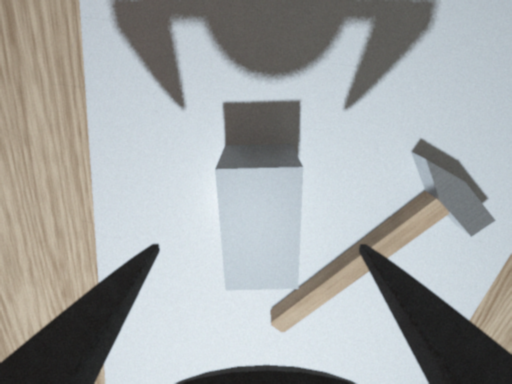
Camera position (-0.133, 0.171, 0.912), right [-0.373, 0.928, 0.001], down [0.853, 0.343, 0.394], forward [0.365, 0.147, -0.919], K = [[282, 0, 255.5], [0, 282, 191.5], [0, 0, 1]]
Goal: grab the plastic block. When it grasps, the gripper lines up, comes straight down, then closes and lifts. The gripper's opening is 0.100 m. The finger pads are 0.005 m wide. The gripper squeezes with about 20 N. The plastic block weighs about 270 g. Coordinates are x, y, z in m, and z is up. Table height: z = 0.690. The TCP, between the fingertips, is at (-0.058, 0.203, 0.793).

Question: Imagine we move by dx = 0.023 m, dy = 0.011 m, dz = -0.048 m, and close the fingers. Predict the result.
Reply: It's held firmly, and lifts cleanly.

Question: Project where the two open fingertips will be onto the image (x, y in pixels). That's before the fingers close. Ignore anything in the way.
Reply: (188, 239) and (333, 239)

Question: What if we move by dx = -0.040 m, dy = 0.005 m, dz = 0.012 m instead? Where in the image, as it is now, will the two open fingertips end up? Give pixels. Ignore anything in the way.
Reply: (187, 192) and (430, 192)

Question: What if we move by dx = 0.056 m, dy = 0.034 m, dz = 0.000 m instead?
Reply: (191, 338) and (361, 339)

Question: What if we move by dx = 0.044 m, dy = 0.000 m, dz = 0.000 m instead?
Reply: (140, 308) and (319, 309)

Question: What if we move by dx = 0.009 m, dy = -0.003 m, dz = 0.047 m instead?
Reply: (103, 341) and (384, 342)
